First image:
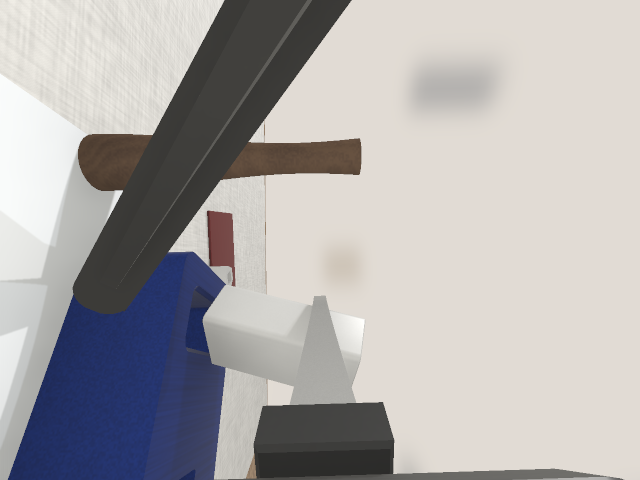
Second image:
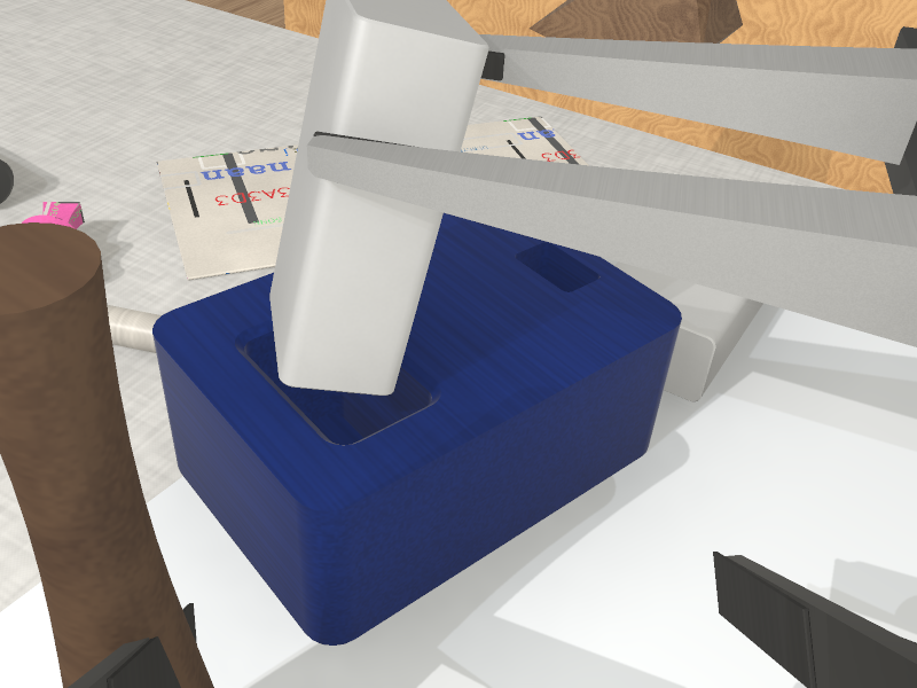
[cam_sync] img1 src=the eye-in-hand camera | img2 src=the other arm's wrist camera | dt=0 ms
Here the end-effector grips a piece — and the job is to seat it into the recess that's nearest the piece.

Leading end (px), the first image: [218, 324]
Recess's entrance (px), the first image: [207, 323]
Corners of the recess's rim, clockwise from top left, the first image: [195, 287], [222, 308], [217, 354], [186, 346]
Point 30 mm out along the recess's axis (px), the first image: [264, 322]
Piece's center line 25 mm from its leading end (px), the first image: [263, 336]
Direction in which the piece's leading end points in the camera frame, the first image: [-0.97, -0.21, 0.11]
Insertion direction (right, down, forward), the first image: [-1.00, 0.03, 0.00]
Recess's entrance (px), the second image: [335, 365]
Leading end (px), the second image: [328, 341]
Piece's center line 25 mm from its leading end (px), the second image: [351, 241]
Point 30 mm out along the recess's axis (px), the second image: [332, 254]
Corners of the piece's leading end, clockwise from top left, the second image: [270, 292], [366, 304], [393, 396], [281, 386]
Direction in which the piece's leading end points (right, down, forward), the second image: [-0.26, 0.84, 0.47]
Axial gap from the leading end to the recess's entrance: 5.1 mm
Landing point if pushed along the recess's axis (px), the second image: [329, 358]
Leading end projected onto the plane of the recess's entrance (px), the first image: [209, 324]
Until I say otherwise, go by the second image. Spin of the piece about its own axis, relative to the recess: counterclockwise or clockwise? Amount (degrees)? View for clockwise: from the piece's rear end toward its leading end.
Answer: 28° clockwise
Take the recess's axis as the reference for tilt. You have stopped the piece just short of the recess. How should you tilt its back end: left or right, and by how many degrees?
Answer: Left, 13°
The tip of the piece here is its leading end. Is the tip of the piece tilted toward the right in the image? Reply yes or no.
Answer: no
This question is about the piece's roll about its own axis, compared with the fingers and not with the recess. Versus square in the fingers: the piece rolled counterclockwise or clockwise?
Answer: Counterclockwise
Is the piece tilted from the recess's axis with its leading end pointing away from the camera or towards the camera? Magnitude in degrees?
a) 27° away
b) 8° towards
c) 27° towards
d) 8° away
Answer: b
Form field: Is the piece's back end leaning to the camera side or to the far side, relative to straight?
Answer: The back end leans 8° to the far side.
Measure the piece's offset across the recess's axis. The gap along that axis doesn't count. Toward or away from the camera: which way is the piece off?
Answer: Away from the camera
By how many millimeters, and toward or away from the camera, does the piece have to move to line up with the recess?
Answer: 2.4 mm toward the camera.
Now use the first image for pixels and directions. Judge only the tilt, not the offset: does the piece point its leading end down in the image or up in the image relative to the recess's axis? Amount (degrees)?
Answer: 15° up
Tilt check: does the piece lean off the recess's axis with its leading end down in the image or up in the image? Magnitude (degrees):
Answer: 15° up
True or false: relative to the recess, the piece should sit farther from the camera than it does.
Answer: False
